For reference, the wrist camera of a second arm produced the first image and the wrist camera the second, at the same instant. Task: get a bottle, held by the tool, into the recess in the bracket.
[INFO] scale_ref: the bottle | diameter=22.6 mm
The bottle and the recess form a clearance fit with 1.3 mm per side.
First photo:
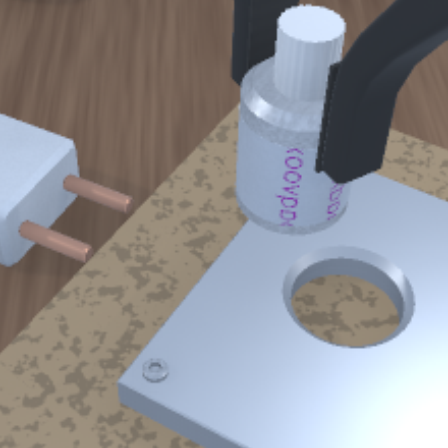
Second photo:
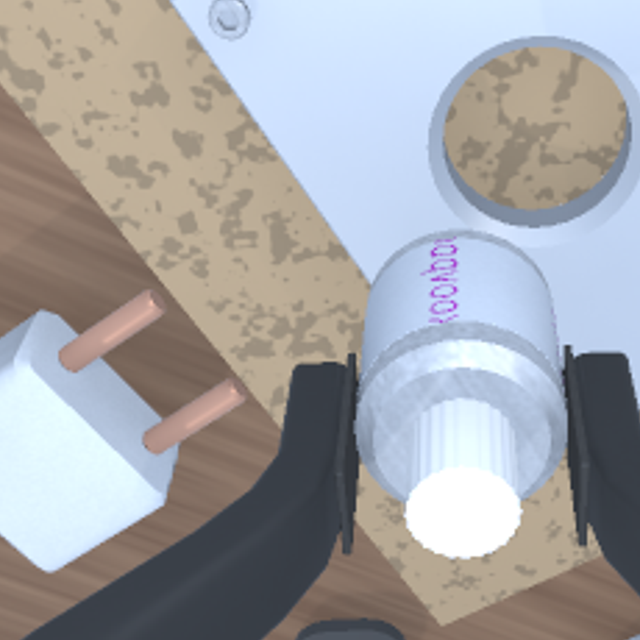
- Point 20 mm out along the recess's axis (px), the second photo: (547, 211)
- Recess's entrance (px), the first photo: (348, 294)
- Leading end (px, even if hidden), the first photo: (290, 201)
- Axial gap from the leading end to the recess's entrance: 24.0 mm
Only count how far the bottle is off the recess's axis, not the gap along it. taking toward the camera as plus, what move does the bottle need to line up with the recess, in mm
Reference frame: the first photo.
+1.2 mm
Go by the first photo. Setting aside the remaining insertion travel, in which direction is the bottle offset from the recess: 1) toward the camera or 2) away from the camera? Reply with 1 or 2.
2
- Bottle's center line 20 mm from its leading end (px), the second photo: (461, 394)
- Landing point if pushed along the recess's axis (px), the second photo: (457, 222)
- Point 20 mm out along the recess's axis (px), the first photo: (361, 231)
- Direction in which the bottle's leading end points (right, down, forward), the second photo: [0.00, -0.60, 0.80]
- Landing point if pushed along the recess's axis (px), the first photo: (281, 279)
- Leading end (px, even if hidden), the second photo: (459, 306)
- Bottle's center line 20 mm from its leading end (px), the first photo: (299, 123)
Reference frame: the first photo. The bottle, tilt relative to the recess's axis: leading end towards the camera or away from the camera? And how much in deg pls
0 degrees
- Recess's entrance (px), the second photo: (537, 146)
